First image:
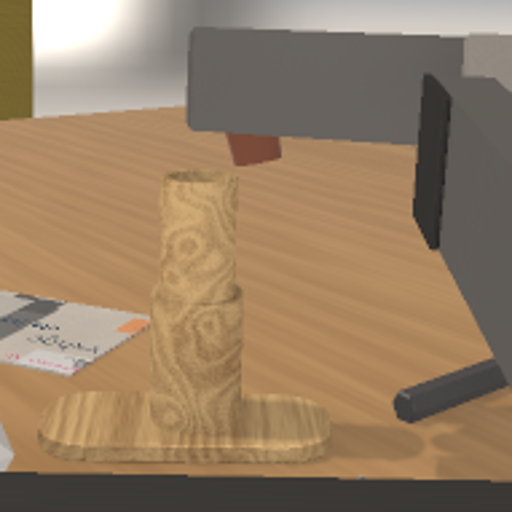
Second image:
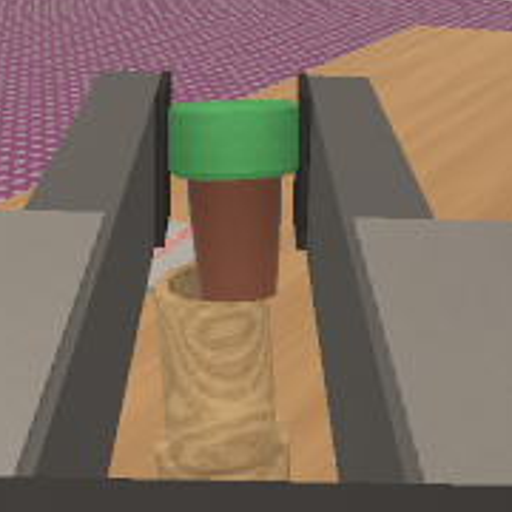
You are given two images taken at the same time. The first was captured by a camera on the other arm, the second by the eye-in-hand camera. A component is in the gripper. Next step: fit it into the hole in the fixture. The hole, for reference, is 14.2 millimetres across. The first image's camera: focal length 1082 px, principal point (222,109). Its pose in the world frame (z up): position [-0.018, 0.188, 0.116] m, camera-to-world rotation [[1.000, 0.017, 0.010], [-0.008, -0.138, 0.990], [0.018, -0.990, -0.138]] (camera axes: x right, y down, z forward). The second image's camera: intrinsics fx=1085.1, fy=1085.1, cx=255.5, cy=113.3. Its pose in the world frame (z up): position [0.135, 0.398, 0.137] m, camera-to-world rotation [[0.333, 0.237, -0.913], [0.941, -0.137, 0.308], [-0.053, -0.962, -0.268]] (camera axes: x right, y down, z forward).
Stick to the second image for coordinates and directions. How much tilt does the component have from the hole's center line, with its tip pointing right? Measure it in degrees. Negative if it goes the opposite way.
-2
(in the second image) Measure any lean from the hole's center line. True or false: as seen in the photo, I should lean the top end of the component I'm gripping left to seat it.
True
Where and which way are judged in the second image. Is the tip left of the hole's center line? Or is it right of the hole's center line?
right
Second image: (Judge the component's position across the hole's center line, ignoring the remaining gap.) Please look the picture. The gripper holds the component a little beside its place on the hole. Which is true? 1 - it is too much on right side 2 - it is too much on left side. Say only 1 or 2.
1
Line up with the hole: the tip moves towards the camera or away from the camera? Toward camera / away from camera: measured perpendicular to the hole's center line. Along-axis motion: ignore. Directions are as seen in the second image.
away
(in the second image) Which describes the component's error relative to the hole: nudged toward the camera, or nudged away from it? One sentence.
It's nudged toward the camera.
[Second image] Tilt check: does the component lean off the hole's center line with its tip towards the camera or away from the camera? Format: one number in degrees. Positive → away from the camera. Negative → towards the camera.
-13
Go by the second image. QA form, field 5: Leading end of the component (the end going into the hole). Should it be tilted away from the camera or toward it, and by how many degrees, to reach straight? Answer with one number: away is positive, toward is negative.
13°
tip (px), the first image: (258,161)
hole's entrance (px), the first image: (198,176)
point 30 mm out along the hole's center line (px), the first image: (200,51)
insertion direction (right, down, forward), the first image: [-0.02, 0.99, 0.14]
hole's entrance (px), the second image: (211,281)
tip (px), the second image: (238,293)
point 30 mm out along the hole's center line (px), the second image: (198,102)
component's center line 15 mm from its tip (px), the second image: (235,193)
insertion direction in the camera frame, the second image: [0.05, 0.96, 0.27]
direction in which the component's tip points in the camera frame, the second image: [0.03, 1.00, 0.04]
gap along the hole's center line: 3.8 mm
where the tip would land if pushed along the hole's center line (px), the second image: (239,317)
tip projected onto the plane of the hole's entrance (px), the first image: (257,177)
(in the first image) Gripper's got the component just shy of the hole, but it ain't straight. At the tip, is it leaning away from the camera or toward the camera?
Toward
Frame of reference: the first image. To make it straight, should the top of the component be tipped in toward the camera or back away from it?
It should be tipped 5 degrees in toward the camera.
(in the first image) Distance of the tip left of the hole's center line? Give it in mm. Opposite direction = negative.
-14.1
